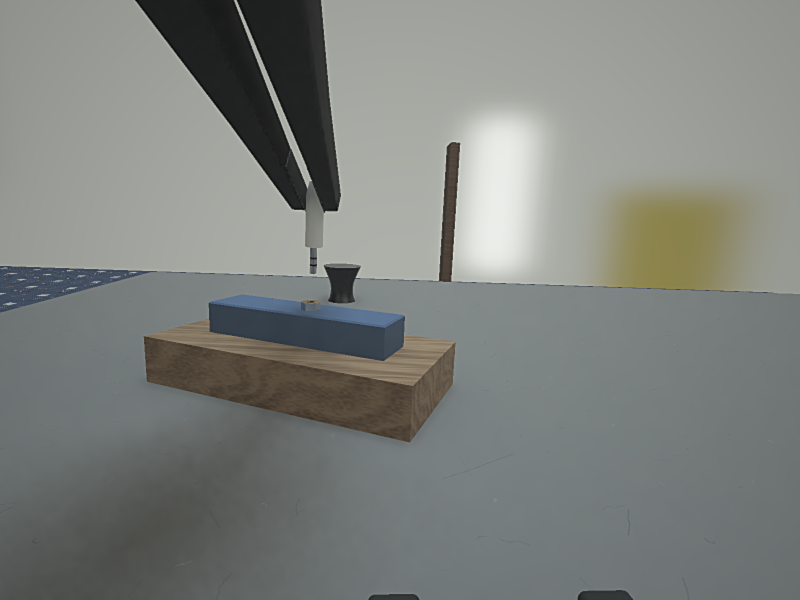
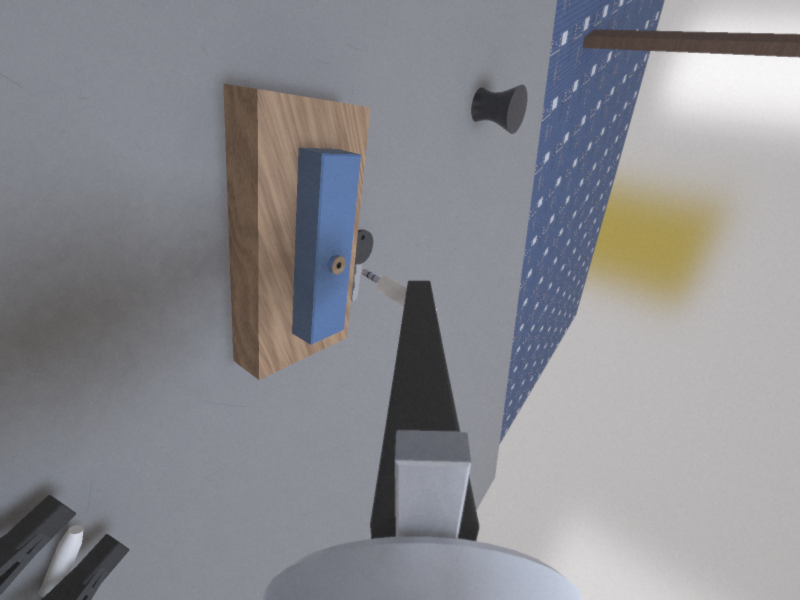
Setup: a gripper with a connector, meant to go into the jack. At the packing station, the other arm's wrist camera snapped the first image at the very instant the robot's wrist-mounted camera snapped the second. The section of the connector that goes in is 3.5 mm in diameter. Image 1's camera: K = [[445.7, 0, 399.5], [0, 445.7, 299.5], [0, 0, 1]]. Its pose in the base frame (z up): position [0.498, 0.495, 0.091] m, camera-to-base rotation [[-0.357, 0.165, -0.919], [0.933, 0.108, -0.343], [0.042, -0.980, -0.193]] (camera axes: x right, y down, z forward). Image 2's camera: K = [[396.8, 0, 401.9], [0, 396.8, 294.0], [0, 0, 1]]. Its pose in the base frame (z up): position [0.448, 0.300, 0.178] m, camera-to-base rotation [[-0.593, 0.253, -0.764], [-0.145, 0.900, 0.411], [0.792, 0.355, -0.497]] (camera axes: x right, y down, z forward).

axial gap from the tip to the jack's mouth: 14 mm
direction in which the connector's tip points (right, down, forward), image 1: [-0.09, 0.95, 0.29]
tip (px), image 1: (313, 273)
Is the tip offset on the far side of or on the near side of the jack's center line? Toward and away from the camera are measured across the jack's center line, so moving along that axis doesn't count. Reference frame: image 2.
far side
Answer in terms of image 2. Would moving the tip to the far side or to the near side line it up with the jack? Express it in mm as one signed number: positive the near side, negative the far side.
3
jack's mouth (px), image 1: (310, 301)
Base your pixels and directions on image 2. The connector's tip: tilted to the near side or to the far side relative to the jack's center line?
far side
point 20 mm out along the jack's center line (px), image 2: (367, 278)
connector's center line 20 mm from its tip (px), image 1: (314, 234)
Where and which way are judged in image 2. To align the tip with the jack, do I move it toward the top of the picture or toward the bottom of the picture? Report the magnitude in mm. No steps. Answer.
down, 2 mm
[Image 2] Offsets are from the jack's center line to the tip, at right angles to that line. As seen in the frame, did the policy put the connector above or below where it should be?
Above
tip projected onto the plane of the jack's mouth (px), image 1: (312, 300)
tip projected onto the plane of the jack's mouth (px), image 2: (343, 262)
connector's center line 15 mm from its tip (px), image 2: (384, 284)
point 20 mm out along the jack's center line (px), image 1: (311, 262)
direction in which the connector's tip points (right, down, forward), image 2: [-0.73, -0.44, 0.52]
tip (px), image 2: (363, 271)
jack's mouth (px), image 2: (338, 265)
